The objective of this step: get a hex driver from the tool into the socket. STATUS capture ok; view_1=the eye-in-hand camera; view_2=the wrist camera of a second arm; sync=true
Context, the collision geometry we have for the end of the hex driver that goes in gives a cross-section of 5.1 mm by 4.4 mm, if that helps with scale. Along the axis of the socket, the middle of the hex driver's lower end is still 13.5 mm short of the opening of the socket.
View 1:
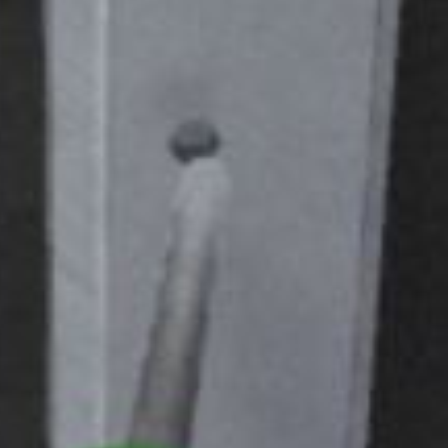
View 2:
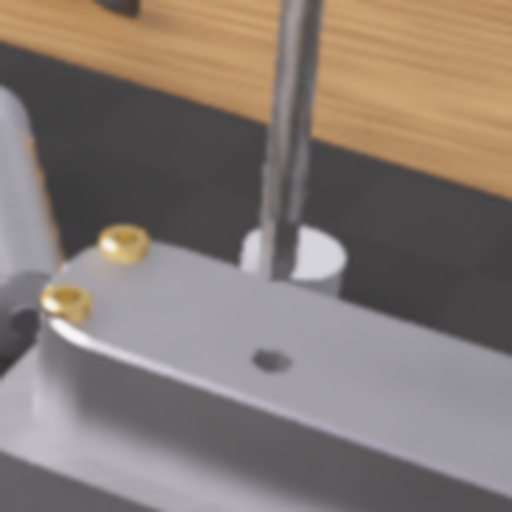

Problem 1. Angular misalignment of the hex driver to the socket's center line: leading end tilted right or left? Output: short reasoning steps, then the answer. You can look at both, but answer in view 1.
Leading end at (206, 176)
50 mm back along its center line: (169, 382)
If it were straight, that would be at (262, 384)
The difference has a component of 89.0 px left
At about 11.94 px/mm, that's 89.0 / 11.94 = 7.5 mm
Its rear end leans asin(7.5 / 50) = 9° that way, so its leading end points right
=> Right
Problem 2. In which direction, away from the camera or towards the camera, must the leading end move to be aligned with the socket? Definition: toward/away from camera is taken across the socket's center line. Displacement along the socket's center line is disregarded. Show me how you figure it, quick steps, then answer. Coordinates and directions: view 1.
View 1: leading end at (206, 176), socket at (194, 143)
View 2: leading end at (277, 271), socket at (271, 361)
Let g be the gap along the axis, d the offset away from view 1's camera, and s the offset to the right in view 1
s ≈ 0.3 mm
In view 1 it looks 3.5 mm out along the axis: 0.34 g + 0.94 d = 3.5
In view 2 it looks 11.3 mm out along the axis: 0.83 g - 0.01 d + 0.56 s = 11.3
Solving: g = 13.4 mm, d = -1.1 mm
=> Away
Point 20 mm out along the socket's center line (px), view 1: (212, 210)
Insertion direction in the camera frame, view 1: [0.00, -0.54, 0.84]
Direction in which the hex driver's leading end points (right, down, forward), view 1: [0.16, -0.54, 0.83]
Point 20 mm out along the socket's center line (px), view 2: (293, 231)
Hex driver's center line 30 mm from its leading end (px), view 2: (295, 78)
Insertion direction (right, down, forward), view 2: [-0.06, 0.83, 0.55]
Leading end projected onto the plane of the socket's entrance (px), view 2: (263, 358)
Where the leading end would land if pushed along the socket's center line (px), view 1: (194, 132)
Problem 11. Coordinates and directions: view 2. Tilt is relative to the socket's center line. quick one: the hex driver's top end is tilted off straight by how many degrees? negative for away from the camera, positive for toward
+9°
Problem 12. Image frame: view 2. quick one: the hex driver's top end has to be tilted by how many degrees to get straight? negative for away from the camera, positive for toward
-9°
